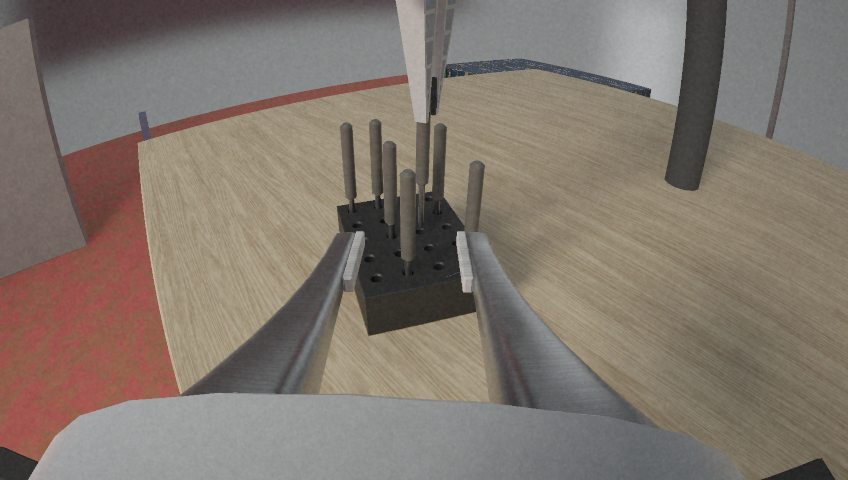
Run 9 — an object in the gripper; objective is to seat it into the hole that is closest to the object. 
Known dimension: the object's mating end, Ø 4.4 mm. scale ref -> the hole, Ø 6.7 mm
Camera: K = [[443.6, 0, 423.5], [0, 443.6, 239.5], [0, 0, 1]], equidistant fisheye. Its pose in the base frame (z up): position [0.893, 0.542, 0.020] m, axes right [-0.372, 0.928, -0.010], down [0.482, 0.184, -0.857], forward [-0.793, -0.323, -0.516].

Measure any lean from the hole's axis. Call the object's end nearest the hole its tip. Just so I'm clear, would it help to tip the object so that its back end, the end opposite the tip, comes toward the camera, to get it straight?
Yes
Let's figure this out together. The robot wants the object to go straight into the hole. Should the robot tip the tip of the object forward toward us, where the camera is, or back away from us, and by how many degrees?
Back away from us, 2 degrees.
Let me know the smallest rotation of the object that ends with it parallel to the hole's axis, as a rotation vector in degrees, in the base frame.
[0, 2, 0]
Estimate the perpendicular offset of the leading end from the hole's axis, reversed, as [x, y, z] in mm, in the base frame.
[0.4, -0.8, 0.0]
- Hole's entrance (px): (419, 230)
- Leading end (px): (420, 229)
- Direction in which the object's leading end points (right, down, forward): [-0.02, 0.83, 0.56]
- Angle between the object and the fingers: 2°
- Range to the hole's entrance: 32.0 cm
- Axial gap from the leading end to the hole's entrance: 1.6 mm
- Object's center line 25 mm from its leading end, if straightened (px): (421, 199)
